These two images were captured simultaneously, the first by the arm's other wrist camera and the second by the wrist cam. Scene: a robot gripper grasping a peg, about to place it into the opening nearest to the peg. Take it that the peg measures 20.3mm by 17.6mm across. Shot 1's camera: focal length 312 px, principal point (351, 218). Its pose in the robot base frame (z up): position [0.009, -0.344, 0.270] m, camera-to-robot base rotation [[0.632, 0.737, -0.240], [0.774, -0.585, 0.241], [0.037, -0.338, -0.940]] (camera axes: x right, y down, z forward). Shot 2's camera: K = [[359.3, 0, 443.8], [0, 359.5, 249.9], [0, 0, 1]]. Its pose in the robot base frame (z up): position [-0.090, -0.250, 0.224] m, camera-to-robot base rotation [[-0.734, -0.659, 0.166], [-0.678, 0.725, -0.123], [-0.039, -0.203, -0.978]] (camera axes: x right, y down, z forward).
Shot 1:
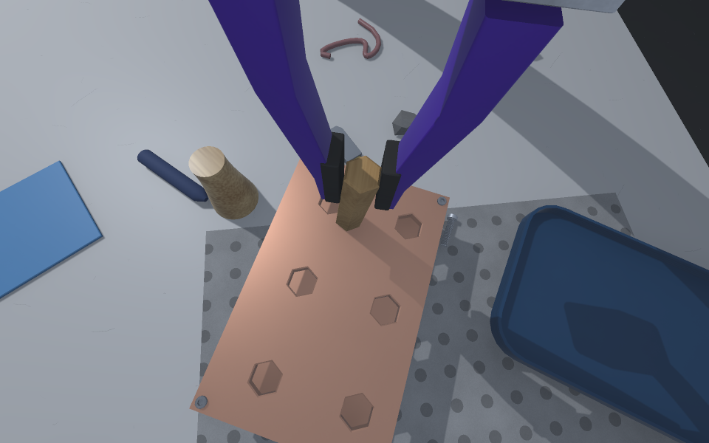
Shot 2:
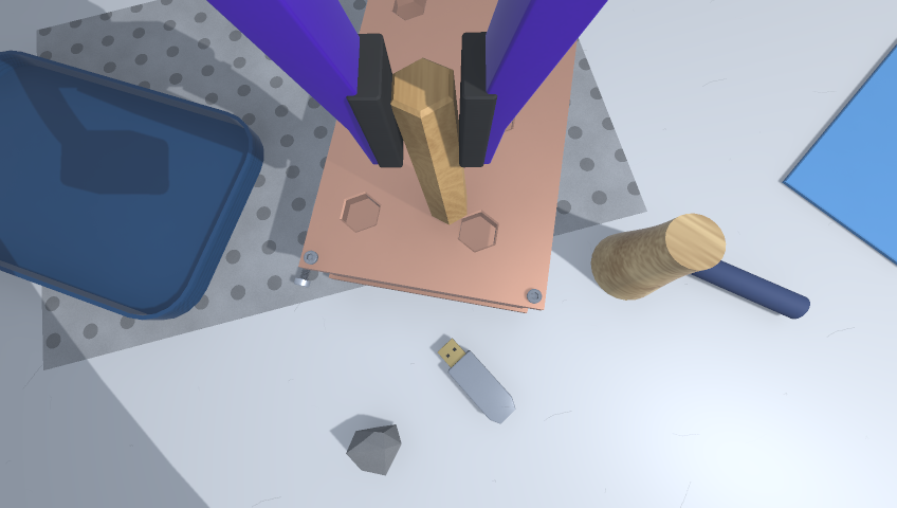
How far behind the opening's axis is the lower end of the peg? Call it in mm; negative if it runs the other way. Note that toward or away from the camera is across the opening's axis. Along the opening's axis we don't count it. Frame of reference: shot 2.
+12

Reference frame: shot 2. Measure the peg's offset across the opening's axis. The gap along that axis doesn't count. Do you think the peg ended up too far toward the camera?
No

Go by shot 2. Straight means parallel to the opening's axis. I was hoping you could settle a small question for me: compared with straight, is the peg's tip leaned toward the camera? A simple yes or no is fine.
Yes

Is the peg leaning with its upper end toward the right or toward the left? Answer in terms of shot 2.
Its upper end is leaning toward the left.

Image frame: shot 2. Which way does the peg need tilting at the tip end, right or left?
Left

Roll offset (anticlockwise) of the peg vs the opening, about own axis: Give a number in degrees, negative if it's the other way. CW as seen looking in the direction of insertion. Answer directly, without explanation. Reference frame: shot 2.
+10

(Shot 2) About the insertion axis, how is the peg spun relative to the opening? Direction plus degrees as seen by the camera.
CCW 10°
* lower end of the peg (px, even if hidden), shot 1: (348, 218)
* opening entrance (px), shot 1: (332, 201)
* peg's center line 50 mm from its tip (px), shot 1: (355, 197)
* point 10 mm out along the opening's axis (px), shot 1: (332, 196)
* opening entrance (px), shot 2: (478, 230)
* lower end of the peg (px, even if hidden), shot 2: (449, 207)
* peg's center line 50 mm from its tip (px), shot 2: (437, 153)
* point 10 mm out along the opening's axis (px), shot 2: (479, 225)
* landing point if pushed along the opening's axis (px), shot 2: (449, 207)
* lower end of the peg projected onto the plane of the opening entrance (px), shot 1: (348, 219)
